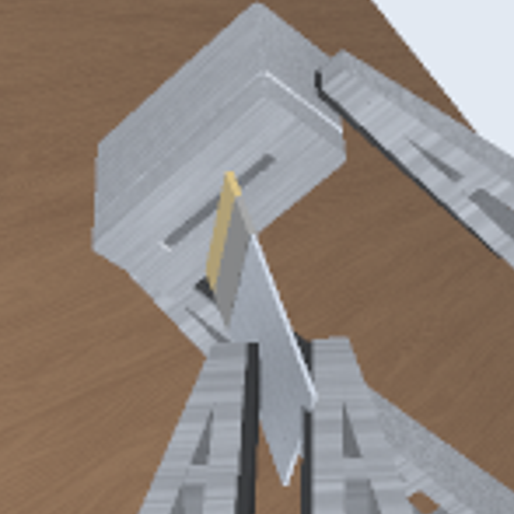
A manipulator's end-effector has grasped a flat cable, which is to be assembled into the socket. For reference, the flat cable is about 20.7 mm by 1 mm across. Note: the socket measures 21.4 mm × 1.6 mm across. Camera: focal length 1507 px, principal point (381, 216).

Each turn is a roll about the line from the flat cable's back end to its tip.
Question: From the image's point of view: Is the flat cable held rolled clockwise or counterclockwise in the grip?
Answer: Clockwise
